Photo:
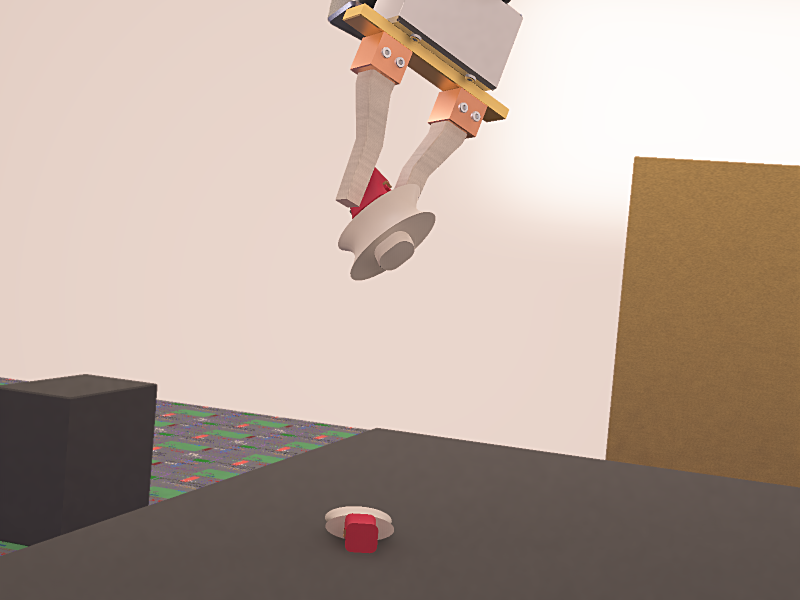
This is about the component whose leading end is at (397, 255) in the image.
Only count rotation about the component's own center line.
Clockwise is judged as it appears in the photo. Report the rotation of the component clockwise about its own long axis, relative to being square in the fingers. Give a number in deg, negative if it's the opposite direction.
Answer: +13
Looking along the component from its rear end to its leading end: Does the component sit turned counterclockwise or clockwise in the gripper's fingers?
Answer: Counterclockwise
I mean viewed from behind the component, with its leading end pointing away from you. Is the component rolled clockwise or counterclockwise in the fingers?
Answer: Counterclockwise
